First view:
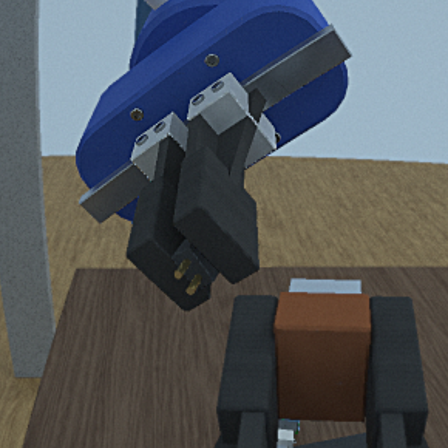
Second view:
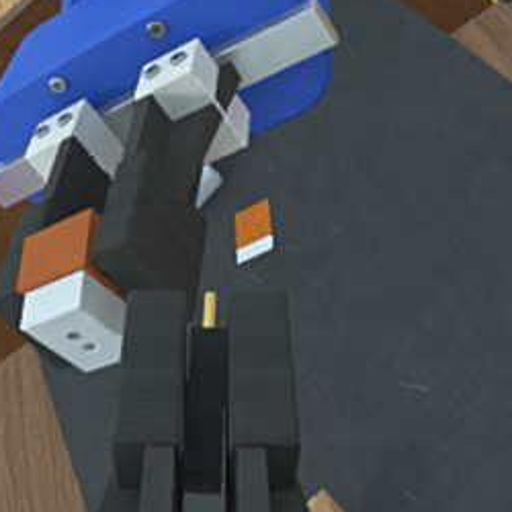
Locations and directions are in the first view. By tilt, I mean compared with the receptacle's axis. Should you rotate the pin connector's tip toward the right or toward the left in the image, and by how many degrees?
Toward the right, 3°

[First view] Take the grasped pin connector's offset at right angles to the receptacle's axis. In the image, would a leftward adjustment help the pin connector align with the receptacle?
No

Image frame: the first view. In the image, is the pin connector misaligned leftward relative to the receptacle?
Yes

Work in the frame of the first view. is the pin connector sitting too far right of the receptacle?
no
